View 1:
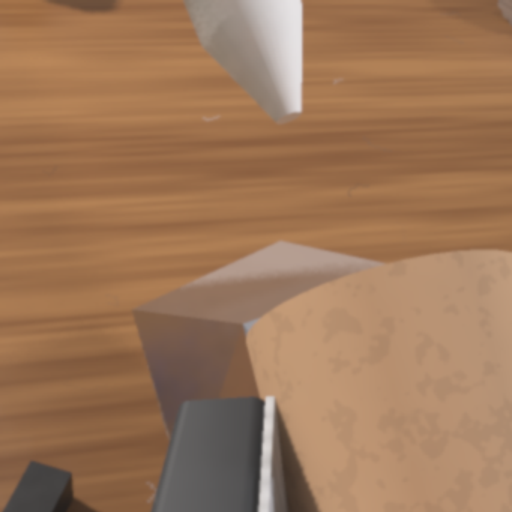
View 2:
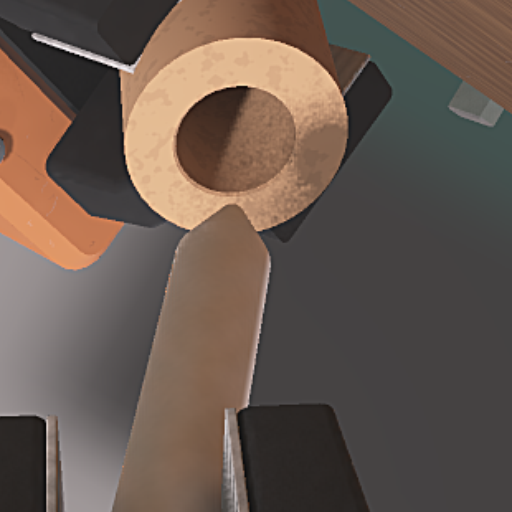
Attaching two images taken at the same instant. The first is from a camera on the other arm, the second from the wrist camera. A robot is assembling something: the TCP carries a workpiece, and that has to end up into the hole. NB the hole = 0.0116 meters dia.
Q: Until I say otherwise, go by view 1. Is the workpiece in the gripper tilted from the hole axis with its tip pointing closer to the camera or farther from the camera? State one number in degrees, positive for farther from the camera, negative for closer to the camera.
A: 9

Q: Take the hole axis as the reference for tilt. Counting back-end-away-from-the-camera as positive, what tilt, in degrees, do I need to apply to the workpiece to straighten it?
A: 9 degrees

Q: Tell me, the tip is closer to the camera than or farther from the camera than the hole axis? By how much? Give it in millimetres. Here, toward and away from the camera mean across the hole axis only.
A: Farther, 0.2 mm

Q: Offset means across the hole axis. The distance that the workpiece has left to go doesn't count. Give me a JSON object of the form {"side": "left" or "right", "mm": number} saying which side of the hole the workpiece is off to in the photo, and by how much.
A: {"side": "left", "mm": 3.7}

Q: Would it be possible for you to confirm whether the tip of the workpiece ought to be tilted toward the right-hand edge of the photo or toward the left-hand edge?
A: It ought to be tilted toward the left-hand edge.

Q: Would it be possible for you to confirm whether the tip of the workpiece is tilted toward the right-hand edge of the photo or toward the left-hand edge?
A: It is tilted toward the right-hand edge.
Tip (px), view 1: x=288, y=117
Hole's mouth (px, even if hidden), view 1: x=389, y=308
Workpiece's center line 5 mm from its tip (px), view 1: x=263, y=53
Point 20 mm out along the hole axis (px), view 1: x=322, y=53
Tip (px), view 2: x=232, y=213
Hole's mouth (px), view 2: x=235, y=142
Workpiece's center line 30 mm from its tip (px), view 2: x=183, y=450
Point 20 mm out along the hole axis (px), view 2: x=256, y=270
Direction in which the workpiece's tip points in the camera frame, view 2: [0.19, -0.73, 0.66]
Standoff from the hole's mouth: 16.0 mm
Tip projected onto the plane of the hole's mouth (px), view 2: x=217, y=114
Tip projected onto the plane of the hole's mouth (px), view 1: x=341, y=321

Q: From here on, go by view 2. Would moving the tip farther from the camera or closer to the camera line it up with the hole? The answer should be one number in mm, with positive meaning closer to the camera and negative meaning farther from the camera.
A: -3.4

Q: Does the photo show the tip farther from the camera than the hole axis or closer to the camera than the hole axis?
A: Closer
